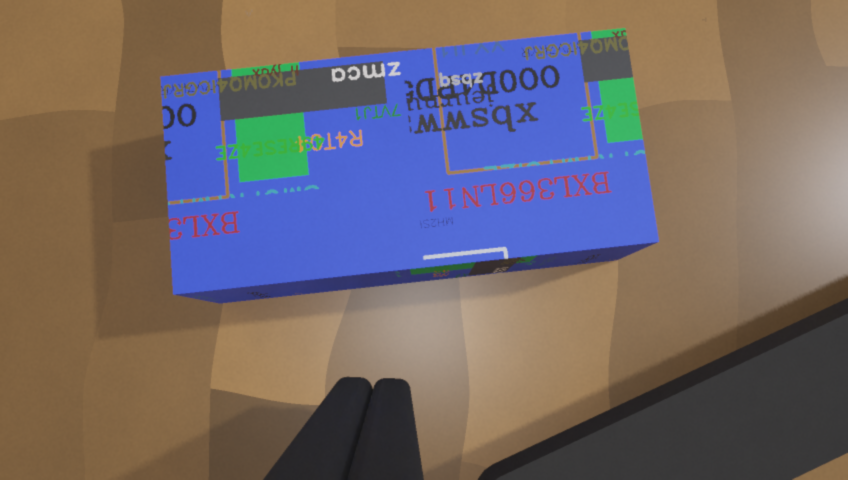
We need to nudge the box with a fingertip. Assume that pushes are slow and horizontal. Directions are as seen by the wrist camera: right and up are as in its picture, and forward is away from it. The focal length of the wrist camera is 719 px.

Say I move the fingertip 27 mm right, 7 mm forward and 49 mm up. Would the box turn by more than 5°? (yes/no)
yes

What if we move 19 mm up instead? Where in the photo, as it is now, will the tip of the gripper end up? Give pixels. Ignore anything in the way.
(373, 309)

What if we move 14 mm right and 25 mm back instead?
(448, 446)
